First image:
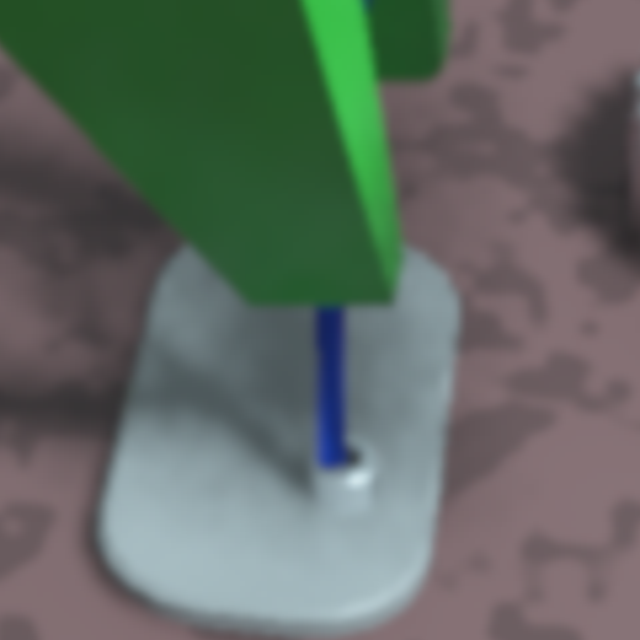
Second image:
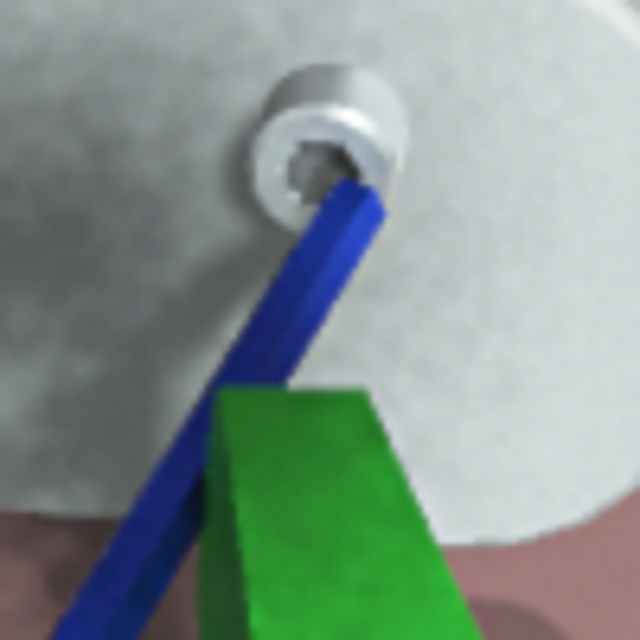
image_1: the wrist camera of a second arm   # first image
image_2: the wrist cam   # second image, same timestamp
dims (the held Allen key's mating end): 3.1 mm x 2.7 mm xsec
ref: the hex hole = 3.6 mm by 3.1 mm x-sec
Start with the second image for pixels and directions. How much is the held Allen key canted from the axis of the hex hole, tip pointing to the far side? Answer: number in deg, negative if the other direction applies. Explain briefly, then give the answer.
Tip at (356, 204)
30 mm back along its center line: (110, 609)
If it were straight, that would be at (269, 590)
The difference has a component of 70.5 px to the far side
At about 21.41 px/mm, that's 70.5 / 21.41 = 3.3 mm
Its back end leans asin(3.3 / 30) = 6° that way, so its tip points to the near side
So: -6
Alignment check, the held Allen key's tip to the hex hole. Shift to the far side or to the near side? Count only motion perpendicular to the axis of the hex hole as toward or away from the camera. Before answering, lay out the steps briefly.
The second image: tip at (356, 204), hex hole at (321, 176)
The first image: tip at (332, 462), hex hole at (345, 455)
Let g be the gap along the axis, d the offset away from the second image's camera, and s the offset to the right in the second image
s ≈ 1.8 mm
In the second image it looks 0.9 mm out along the axis: 0.48 g + 0.88 d - 0.01 s = 0.9
In the first image it looks -0.8 mm out along the axis: 0.72 g + 0.18 d - 0.67 s = -0.8
Solving: g = 0.4 mm, d = 0.9 mm
So: near side
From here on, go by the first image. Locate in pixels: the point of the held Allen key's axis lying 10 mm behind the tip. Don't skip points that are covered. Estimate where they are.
(331, 374)
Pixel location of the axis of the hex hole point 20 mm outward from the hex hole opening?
(354, 302)
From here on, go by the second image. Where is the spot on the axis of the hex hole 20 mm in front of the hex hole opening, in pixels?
(263, 409)
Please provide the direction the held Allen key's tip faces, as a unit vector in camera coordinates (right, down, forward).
[0.42, -0.50, 0.76]
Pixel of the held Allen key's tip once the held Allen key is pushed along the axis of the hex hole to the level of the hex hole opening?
(357, 200)
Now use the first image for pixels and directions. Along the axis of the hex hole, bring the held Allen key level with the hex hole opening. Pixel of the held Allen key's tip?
(332, 465)
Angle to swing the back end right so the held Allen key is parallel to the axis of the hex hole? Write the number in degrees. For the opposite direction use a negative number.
+3
